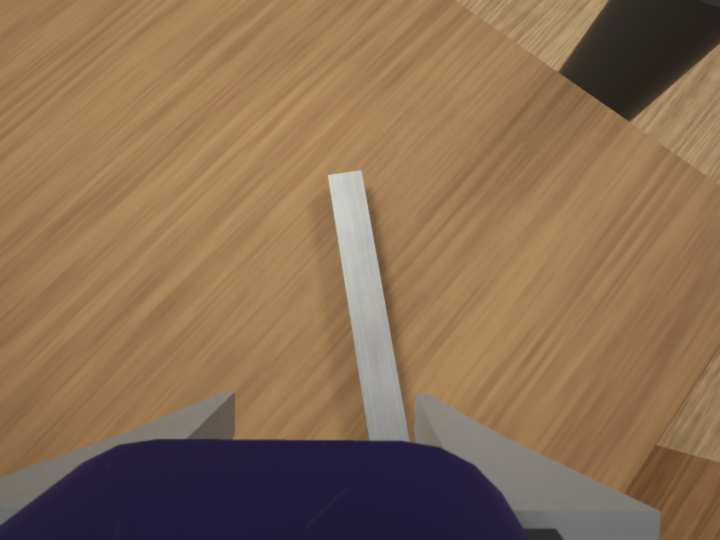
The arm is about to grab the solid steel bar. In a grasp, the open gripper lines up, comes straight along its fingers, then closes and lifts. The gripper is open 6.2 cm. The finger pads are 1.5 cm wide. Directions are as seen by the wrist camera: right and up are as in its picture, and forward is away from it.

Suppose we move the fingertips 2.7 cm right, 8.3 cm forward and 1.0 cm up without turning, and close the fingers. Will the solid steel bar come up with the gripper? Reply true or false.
true

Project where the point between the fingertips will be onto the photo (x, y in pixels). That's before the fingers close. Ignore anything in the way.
(386, 340)

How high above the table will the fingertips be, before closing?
0.9 cm

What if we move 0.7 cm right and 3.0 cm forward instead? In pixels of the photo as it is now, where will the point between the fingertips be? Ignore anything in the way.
(348, 387)

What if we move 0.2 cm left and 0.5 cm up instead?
(318, 399)

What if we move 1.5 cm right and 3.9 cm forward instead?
(367, 382)

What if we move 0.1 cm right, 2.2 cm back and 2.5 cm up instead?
(322, 354)

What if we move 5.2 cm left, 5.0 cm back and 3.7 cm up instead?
(70, 326)

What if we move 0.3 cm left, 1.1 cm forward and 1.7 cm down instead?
(319, 449)

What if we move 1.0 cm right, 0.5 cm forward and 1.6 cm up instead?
(353, 365)

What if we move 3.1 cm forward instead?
(331, 387)
